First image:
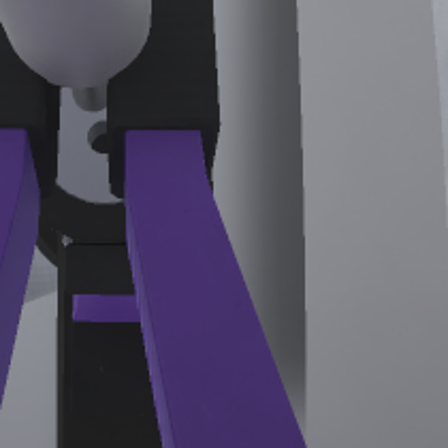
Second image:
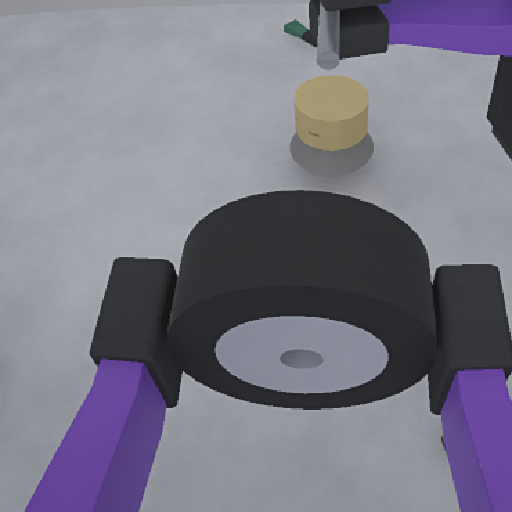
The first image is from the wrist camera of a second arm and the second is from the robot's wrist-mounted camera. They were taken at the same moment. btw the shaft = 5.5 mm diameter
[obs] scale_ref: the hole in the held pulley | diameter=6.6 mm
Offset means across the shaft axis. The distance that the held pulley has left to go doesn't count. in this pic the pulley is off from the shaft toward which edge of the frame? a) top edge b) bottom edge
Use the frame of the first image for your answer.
a
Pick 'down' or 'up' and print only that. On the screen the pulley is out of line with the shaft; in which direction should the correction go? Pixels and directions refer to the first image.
down
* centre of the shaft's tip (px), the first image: (92,91)
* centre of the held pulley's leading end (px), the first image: (104,137)
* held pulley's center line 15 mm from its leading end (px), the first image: (106,147)
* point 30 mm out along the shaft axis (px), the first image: (99,126)
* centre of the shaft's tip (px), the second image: (328,60)
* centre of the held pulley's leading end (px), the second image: (305,269)
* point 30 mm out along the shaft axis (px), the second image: (324,148)
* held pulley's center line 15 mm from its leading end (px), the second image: (301,349)
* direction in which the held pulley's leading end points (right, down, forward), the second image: [0.00, -0.71, 0.70]
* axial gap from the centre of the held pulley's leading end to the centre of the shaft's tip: 58.9 mm
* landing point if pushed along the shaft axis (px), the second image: (317,60)
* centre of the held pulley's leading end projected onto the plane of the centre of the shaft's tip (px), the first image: (93,72)
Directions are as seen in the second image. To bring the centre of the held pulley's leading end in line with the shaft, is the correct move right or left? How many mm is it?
right, 2.5 mm
